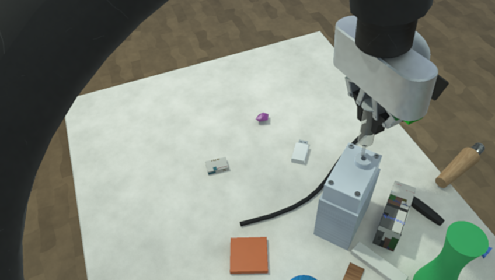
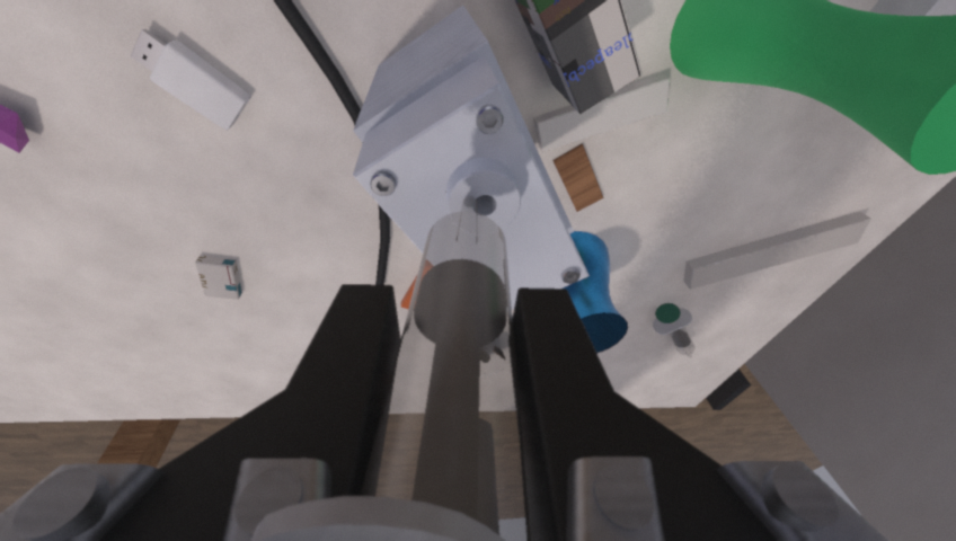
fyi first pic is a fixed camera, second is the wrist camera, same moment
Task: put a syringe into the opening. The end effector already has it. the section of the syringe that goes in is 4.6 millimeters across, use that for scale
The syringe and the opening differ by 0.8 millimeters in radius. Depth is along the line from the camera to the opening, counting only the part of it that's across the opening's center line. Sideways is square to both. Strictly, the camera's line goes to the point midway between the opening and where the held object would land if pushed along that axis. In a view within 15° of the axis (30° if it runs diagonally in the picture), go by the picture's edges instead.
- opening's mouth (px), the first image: [363, 158]
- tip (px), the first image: [362, 155]
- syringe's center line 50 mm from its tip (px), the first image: [369, 121]
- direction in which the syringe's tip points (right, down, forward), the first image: [0.02, 0.77, 0.64]
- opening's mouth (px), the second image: [484, 205]
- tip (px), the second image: [470, 202]
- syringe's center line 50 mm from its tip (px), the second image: [456, 358]
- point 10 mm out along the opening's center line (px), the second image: [490, 228]
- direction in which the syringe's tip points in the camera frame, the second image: [0.03, -0.60, 0.80]
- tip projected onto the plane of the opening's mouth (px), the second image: [469, 202]
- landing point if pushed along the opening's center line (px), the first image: [362, 155]

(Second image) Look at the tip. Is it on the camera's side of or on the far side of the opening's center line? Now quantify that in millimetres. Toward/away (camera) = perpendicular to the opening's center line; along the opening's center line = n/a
camera's side, 2.0 mm

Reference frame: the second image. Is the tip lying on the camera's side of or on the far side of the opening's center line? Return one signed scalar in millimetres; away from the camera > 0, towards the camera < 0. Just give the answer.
-2.0

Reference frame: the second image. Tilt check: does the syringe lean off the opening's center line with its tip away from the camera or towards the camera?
away

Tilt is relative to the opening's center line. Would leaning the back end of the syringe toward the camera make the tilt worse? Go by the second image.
Yes

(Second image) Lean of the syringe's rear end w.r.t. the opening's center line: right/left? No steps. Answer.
left
